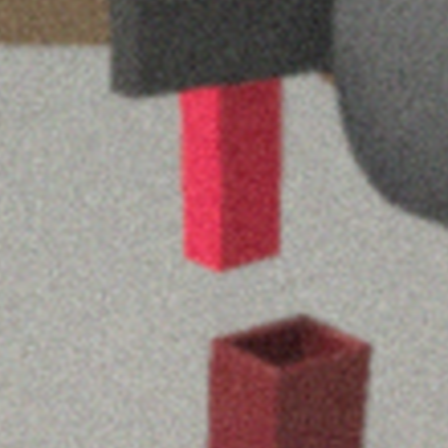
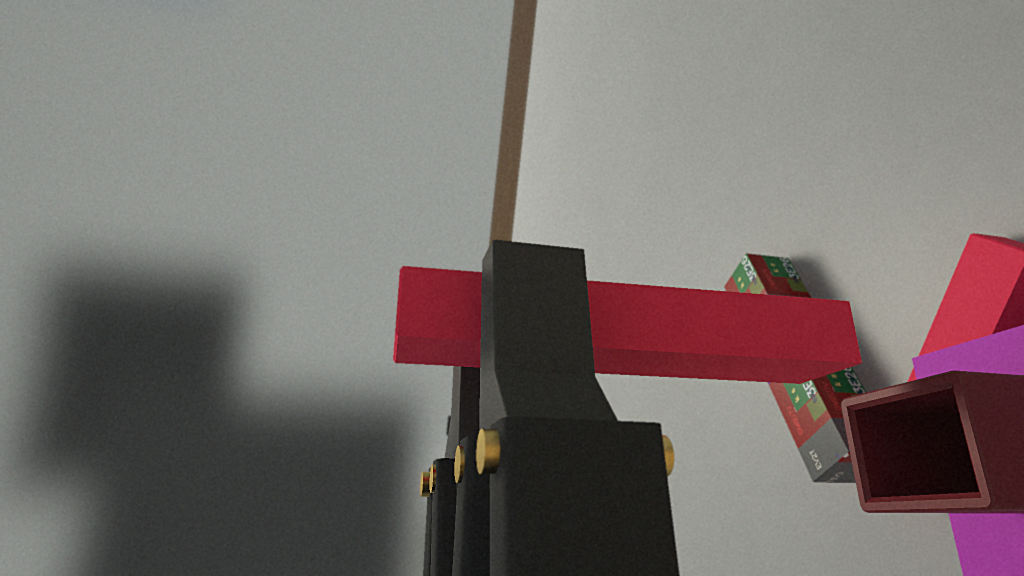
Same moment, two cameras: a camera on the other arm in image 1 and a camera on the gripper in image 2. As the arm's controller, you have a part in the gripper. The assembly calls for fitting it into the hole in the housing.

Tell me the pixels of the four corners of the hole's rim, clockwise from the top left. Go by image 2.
(850, 410), (948, 387), (974, 492), (867, 497)
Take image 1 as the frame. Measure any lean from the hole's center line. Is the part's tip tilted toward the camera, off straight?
No.
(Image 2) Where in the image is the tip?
(825, 344)
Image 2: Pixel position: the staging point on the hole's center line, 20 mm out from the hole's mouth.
(804, 442)
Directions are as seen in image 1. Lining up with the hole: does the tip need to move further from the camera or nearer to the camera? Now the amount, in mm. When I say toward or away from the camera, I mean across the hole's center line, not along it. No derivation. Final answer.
Nearer, 12.2 mm
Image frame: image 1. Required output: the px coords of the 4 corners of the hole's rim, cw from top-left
(224, 340), (302, 318), (358, 343), (279, 366)
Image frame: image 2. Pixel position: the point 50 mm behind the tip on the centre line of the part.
(553, 327)
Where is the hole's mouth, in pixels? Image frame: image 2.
(905, 446)
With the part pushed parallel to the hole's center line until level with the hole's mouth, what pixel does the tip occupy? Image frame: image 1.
(230, 315)
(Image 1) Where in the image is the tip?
(232, 257)
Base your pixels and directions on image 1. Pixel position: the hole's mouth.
(291, 341)
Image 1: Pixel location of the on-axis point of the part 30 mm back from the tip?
(231, 99)
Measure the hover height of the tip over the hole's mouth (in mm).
11.7 mm
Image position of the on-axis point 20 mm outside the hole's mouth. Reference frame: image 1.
(297, 240)
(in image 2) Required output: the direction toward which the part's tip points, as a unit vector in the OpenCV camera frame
[0.98, 0.07, 0.18]
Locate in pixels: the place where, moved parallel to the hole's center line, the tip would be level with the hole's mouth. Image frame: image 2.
(880, 348)
